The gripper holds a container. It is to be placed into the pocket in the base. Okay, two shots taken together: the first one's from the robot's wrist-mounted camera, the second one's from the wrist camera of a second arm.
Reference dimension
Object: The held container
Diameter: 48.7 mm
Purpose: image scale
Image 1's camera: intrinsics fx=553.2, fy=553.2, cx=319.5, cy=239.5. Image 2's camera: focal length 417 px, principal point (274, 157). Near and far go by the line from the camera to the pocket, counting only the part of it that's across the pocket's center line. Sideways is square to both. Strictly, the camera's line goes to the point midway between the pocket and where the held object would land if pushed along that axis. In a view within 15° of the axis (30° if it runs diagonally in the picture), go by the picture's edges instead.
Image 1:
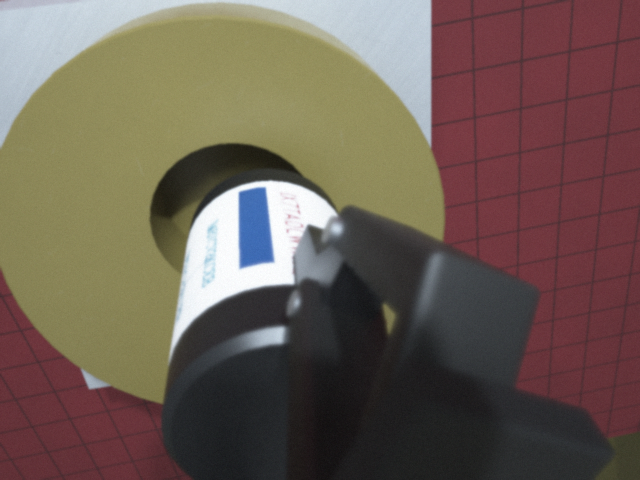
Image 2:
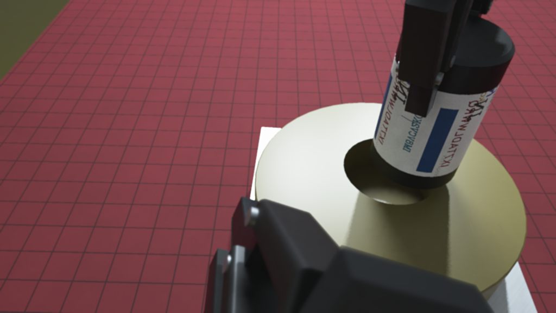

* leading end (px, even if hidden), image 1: (266, 236)
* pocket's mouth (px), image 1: (235, 222)
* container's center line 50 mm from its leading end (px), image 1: (276, 335)
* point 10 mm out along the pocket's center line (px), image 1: (235, 236)
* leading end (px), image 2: (411, 159)
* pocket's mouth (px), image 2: (390, 168)
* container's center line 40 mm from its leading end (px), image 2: (432, 104)
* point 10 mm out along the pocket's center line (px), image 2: (393, 156)
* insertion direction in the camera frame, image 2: [-0.02, 0.72, 0.70]
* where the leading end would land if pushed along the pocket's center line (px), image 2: (407, 171)
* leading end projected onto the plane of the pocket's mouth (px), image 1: (266, 222)

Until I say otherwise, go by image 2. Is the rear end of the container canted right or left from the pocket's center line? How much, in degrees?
right, 1°

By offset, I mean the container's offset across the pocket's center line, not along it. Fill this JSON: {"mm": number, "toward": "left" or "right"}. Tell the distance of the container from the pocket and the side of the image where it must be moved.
{"mm": 10, "toward": "left"}

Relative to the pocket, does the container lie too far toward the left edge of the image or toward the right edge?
It lies too far toward the right edge.

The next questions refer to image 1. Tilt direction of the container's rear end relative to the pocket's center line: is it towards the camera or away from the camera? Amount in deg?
0°
